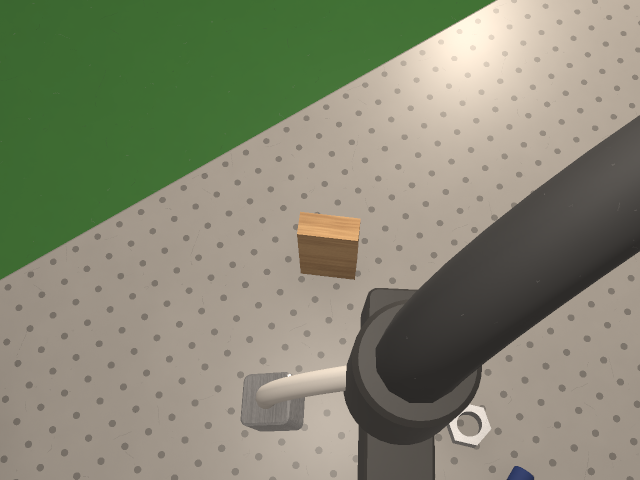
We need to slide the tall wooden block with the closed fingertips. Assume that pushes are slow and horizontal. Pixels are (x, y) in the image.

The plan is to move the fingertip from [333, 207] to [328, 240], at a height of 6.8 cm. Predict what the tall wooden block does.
It starts to tip over.
